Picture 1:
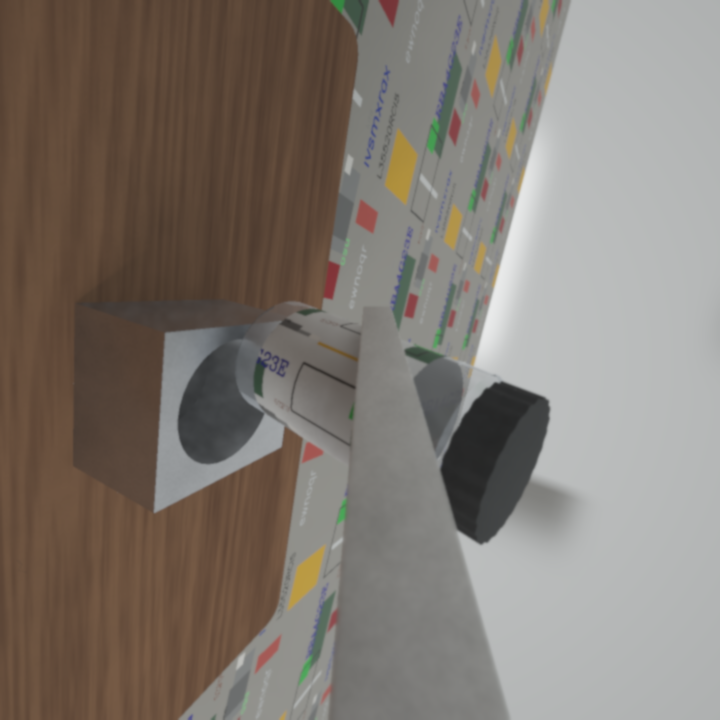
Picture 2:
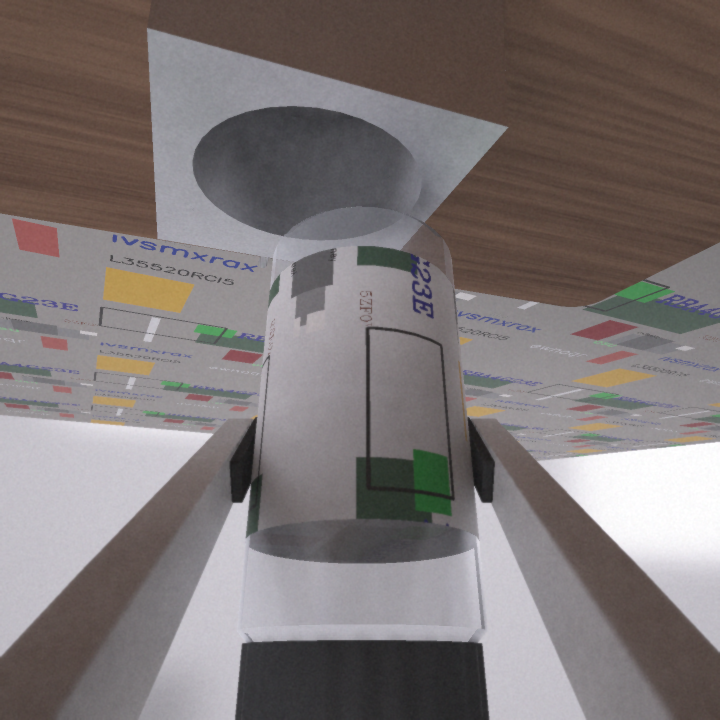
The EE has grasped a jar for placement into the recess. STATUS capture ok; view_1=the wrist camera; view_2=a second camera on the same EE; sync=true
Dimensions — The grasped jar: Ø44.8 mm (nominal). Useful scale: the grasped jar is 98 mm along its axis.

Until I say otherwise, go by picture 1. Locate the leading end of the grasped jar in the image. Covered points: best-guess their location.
(280, 355)
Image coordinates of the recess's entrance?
(230, 402)
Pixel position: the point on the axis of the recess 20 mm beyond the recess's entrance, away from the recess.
(272, 418)
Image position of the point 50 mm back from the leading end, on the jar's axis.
(377, 403)
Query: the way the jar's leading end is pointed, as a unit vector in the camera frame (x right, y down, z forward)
[-0.75, -0.32, 0.58]
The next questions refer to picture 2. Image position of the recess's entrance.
(309, 186)
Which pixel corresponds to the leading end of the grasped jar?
(362, 265)
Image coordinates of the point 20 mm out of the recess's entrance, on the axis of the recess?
(303, 270)
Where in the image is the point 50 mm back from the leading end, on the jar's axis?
(362, 453)
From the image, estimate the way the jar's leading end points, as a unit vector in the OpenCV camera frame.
[0.00, -0.88, 0.47]
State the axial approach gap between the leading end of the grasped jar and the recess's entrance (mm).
7.9 mm
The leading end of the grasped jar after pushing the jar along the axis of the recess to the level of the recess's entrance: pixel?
(363, 236)
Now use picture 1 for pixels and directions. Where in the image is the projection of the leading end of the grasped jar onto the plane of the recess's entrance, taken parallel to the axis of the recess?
(265, 350)
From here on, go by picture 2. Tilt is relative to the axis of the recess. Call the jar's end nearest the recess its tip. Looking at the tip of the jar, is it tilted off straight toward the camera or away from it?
Away
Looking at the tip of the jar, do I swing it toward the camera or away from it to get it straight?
Toward
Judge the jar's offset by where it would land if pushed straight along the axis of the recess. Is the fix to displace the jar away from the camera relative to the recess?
No
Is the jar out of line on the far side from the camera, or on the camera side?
On the far side from the camera, 21.3 mm.
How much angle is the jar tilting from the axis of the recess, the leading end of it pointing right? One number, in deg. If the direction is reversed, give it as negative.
-1
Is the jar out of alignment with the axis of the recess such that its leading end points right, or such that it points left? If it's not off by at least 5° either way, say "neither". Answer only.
neither
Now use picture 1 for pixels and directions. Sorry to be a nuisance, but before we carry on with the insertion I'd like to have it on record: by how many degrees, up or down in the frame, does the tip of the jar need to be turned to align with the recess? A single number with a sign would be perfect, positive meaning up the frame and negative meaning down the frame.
-7°
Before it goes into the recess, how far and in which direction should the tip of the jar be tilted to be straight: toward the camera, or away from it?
11° toward the camera
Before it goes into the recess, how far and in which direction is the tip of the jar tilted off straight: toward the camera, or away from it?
11° away from the camera
